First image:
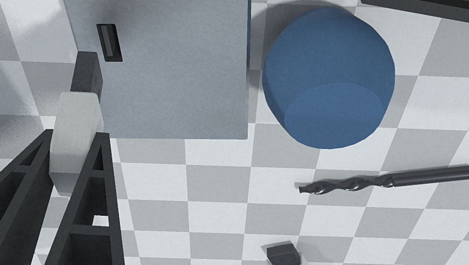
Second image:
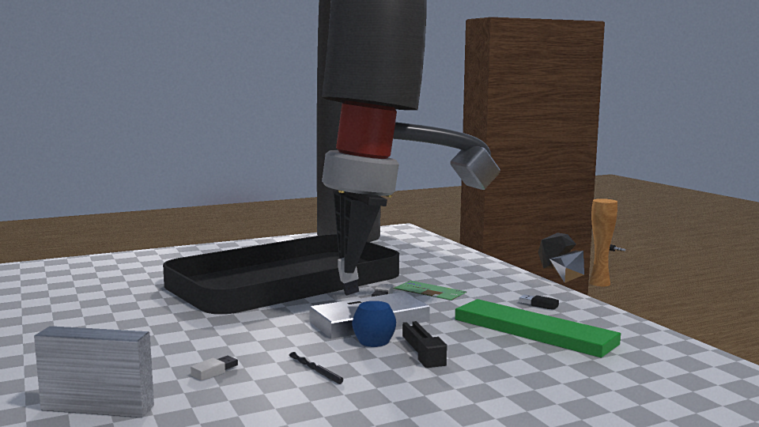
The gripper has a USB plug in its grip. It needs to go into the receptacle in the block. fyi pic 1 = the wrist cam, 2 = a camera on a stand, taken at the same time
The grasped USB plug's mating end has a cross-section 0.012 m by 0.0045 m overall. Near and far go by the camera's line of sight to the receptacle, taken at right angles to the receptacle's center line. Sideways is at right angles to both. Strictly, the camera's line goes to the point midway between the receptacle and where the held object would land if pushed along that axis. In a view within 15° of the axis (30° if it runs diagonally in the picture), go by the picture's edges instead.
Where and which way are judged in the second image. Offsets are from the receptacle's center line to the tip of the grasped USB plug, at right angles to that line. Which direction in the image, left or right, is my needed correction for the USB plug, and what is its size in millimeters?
Right, 2.1 mm

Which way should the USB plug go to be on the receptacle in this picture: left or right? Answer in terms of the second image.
right

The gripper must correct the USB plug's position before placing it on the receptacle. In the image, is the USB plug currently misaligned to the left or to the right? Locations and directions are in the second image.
To the left

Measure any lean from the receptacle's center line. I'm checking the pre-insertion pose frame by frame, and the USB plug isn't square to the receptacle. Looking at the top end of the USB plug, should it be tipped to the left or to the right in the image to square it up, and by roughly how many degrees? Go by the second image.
To the right, about 10°

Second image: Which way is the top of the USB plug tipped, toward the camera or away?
toward

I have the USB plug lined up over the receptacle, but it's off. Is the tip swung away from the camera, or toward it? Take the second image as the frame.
Away from the camera.

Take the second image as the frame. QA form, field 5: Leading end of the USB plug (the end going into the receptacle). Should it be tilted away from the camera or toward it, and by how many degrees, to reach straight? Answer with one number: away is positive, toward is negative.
-5°

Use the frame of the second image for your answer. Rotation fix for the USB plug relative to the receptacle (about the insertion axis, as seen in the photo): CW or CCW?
CCW

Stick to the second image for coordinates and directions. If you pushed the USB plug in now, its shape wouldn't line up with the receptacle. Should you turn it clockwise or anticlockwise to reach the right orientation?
Turn it anticlockwise.

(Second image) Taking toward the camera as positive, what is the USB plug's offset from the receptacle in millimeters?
-2.8 mm
